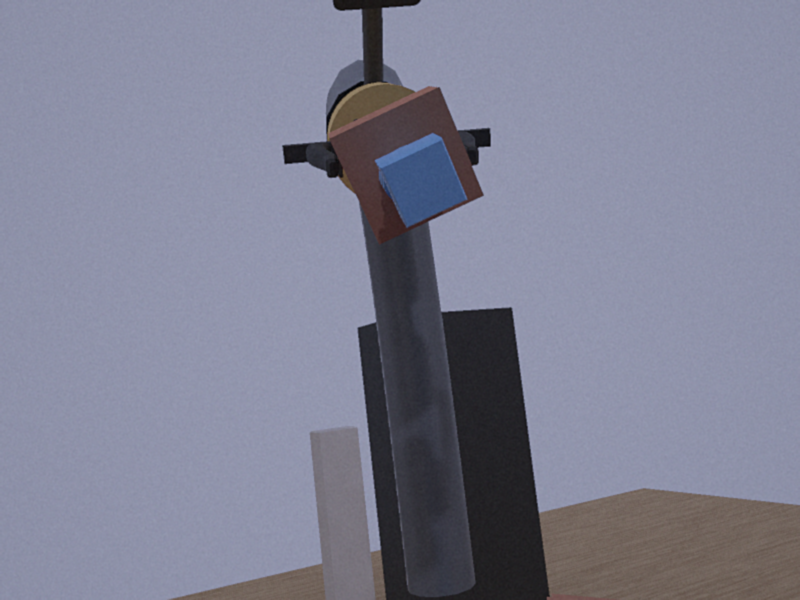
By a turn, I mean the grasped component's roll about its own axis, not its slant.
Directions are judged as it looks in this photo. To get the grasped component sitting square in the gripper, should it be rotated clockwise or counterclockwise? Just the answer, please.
clockwise

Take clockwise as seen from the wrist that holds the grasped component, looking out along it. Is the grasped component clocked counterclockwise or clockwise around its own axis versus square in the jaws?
clockwise
